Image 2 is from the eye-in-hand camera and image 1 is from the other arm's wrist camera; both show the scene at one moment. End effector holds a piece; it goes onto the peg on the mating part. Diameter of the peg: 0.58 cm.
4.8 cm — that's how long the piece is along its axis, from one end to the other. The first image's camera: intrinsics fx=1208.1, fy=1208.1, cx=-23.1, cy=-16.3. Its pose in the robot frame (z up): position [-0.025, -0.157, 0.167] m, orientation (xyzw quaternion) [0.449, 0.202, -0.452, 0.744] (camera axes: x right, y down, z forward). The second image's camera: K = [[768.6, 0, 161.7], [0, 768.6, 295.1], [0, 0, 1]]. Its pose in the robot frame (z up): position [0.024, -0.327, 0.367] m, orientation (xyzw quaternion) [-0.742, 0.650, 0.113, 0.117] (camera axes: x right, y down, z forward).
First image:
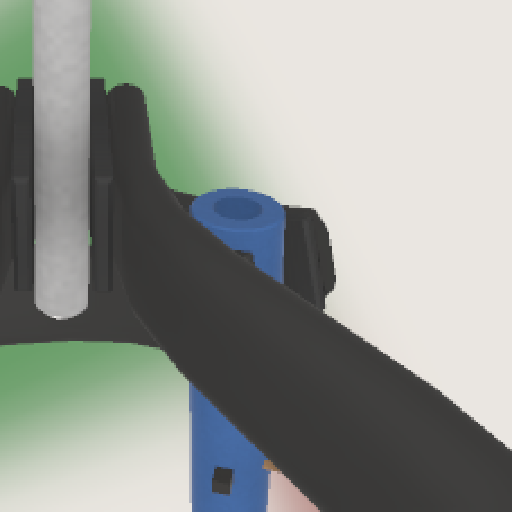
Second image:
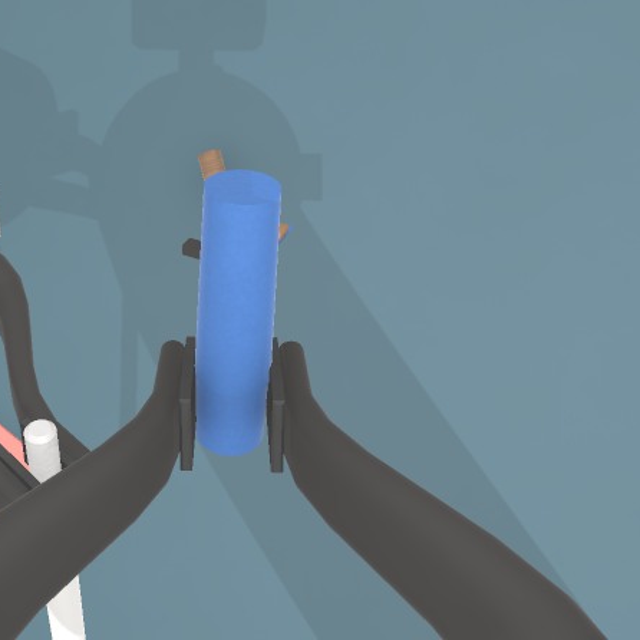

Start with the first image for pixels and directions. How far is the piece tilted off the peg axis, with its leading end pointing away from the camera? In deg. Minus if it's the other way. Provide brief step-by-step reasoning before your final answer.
Leading end at (237, 208)
30 mm back along its center line: (231, 411)
If it were straight, that would be at (227, 405)
The difference has a component of 5.6 px toward the camera
At about 4.84 px/mm, that's 5.6 / 4.84 = 1.2 mm
Its back end leans asin(1.2 / 30) = 2° that way, so its leading end points away from the camera
Final answer: +2

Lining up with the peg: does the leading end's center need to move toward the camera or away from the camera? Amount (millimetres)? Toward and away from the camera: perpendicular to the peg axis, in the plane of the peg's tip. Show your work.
The first image: leading end at (237, 208), peg at (61, 308)
The second image: leading end at (229, 431), peg at (39, 428)
Let g be the gap along the axis, d the offset away from the first image's camera, and s the offset to the right in the first image
s ≈ 20.0 mm
In the first image it looks -12.7 mm out along the axis: 0.83 g - 0.55 d + 0.05 s = -12.7
In the second image it looks 32.0 mm across the axis (right is positive): 0.6 d + 0.8 s = 32.0
Solving: g = 1.2 mm, d = 26.7 mm
Final answer: 26.7 mm toward

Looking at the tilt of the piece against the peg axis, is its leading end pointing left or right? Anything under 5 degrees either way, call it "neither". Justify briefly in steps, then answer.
Leading end at (237, 208)
30 mm back along its center line: (231, 411)
If it were straight, that would be at (227, 405)
The difference has a component of 4.3 px right
At about 7.62 px/mm, that's 4.3 / 7.62 = 0.6 mm
Its back end leans asin(0.6 / 30) = 1° that way, so its leading end points left
Final answer: neither

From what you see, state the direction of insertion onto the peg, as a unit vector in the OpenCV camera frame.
[-0.02, -0.95, -0.32]

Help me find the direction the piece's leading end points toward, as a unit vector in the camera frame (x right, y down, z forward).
[-0.03, -0.96, -0.28]

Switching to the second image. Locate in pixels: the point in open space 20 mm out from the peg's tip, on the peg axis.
(27, 343)

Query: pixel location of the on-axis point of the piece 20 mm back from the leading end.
(233, 342)

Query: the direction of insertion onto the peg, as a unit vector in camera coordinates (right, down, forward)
[0.00, 0.78, 0.62]

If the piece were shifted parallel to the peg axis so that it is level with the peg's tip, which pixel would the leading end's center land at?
(228, 436)

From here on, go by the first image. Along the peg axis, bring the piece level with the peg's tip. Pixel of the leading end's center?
(238, 199)

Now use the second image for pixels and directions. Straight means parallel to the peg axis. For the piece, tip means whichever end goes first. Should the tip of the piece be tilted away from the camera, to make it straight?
Yes

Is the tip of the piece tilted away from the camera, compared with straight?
No
